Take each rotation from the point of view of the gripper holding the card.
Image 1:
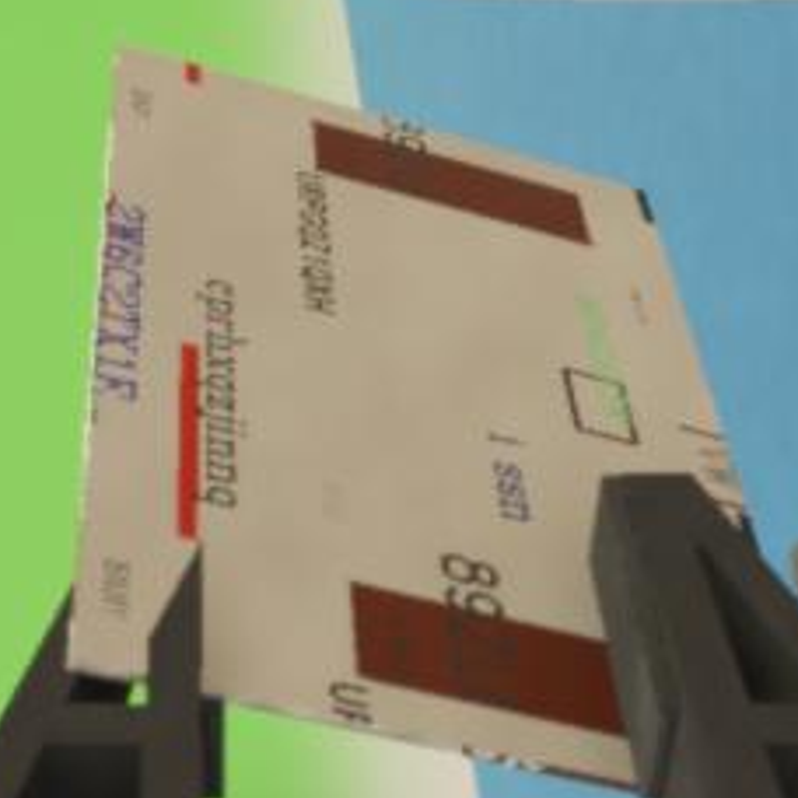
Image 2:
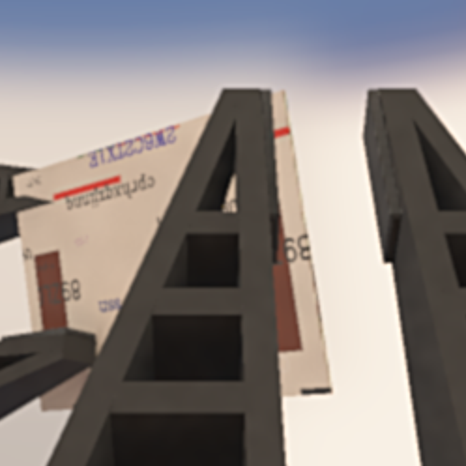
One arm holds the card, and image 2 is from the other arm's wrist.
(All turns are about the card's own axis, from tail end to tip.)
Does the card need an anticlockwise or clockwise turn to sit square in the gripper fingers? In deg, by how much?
anticlockwise, 17°
